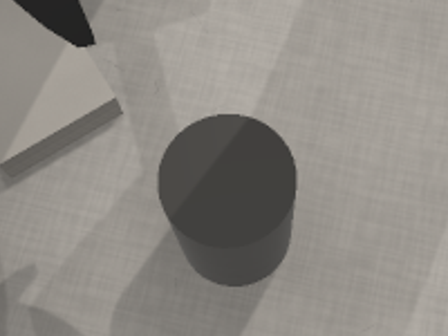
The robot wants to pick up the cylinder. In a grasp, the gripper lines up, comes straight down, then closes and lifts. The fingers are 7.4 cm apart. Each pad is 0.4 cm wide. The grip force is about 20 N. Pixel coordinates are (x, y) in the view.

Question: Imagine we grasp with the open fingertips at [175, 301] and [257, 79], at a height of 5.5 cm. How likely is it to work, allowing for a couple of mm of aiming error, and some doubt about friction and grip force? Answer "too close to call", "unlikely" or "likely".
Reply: likely
